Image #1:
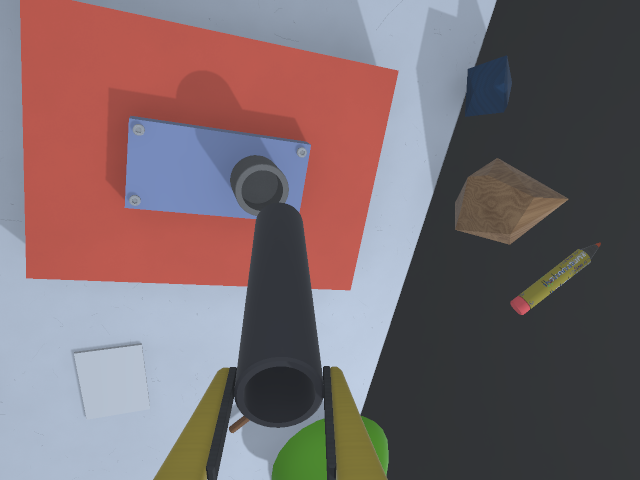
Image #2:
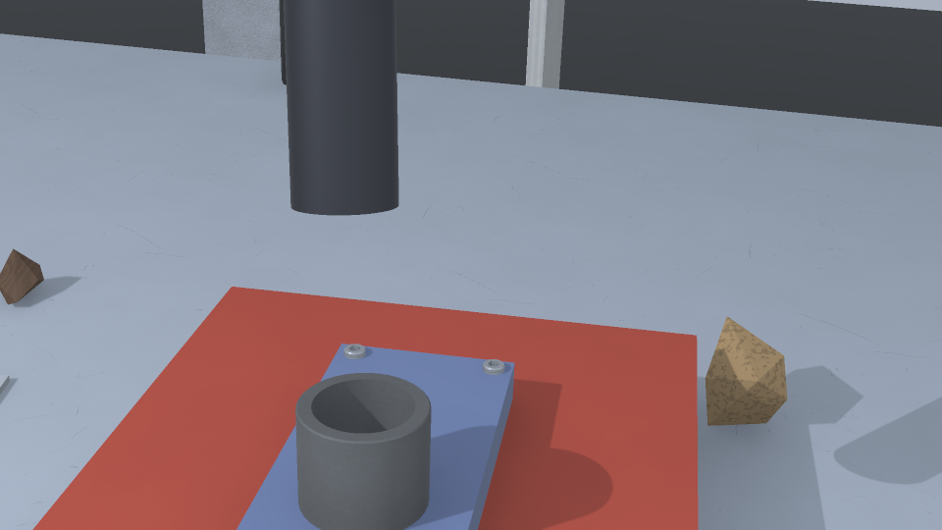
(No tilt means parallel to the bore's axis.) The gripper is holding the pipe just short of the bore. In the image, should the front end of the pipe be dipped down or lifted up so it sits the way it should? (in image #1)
down
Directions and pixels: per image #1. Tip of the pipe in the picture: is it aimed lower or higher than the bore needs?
higher
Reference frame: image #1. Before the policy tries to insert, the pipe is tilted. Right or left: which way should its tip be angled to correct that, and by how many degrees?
Left, 12 degrees
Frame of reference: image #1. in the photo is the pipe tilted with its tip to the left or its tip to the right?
right
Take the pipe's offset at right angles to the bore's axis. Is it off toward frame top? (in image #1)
No
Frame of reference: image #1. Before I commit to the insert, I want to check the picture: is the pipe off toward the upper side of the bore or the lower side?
It's off toward the lower side in the picture.
